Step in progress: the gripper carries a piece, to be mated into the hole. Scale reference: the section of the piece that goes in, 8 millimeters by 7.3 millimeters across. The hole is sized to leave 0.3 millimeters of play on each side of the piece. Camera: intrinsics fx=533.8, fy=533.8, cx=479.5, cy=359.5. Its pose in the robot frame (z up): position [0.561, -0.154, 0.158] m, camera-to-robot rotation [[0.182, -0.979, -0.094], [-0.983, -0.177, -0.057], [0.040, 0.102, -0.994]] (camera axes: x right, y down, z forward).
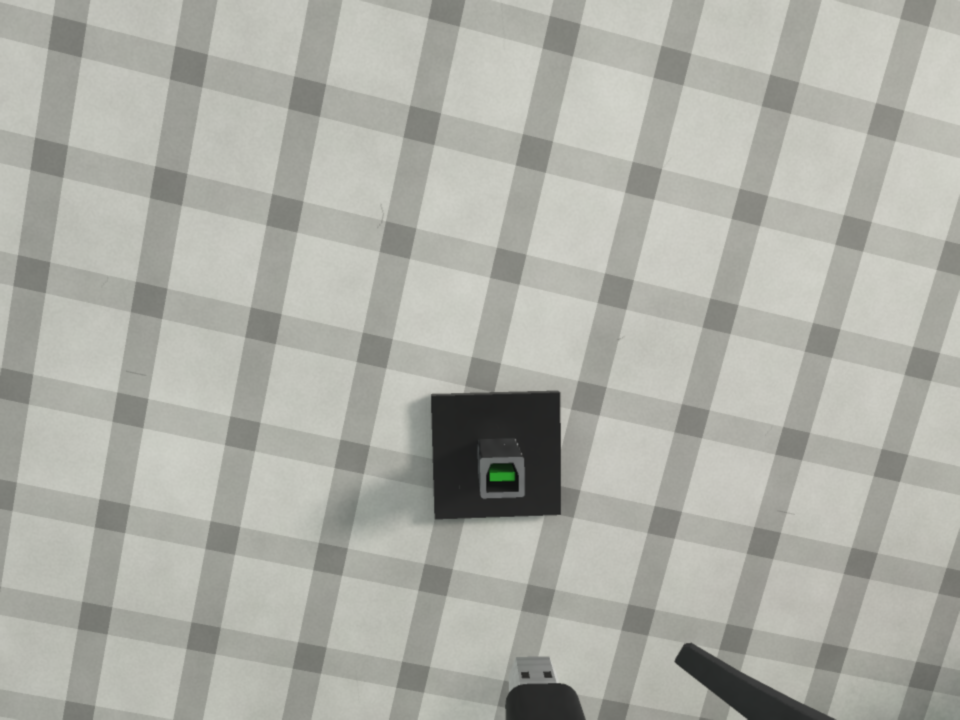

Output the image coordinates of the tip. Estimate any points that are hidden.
(532, 677)
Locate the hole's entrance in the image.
(502, 477)
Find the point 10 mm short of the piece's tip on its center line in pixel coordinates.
(540, 715)
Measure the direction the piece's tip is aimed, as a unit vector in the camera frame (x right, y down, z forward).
[-0.02, 0.03, 1.00]
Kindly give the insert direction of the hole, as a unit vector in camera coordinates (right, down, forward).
[-0.04, -0.10, 0.99]
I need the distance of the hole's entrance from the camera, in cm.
14.2 cm
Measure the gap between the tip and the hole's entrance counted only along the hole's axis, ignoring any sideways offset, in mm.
52 mm
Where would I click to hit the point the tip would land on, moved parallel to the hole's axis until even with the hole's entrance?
(505, 542)
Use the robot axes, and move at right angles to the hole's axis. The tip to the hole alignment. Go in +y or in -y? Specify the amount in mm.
+y, 4 mm
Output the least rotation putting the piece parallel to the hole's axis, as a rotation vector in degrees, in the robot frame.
[3, -7, 0]
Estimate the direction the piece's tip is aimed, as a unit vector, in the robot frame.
[-0.13, -0.05, -0.99]
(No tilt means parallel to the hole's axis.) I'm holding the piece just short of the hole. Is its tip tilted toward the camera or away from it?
Away from the camera.
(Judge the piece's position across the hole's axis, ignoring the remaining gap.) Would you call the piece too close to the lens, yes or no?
No
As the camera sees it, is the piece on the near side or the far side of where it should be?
the far side
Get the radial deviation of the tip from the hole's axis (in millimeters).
18 mm
